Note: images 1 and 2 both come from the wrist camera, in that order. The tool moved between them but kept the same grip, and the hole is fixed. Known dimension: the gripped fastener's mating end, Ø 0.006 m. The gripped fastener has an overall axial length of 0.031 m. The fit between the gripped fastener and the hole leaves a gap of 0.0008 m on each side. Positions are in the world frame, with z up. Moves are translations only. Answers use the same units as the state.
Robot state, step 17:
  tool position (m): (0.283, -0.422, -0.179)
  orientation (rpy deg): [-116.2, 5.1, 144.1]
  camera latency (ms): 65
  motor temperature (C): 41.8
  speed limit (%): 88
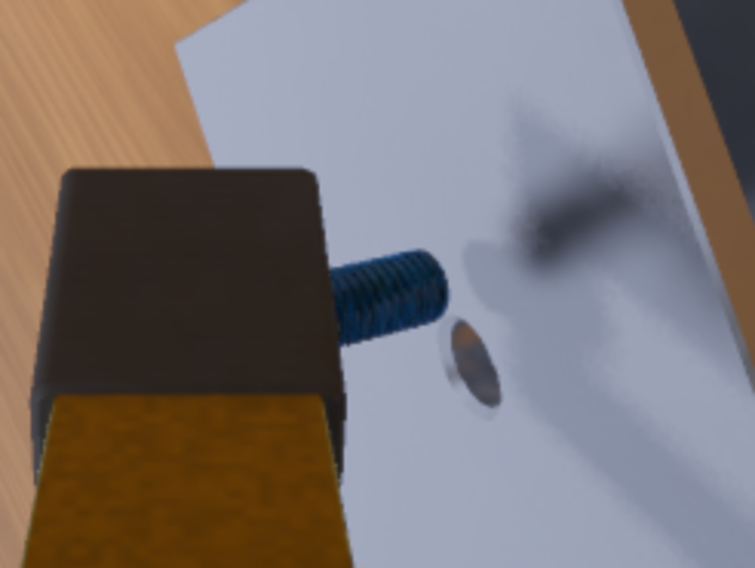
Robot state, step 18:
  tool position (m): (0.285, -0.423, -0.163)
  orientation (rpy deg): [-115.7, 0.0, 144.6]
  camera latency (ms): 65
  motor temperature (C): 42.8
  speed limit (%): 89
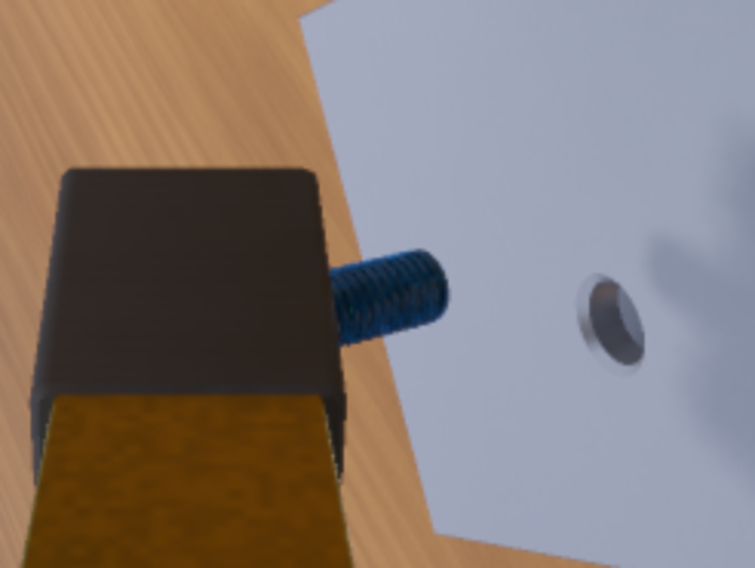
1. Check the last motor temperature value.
42.8 C

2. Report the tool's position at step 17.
(0.283, -0.422, -0.179)

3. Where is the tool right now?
(0.285, -0.423, -0.163)

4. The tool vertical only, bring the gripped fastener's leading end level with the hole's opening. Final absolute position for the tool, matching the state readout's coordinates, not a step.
(0.285, -0.423, -0.183)
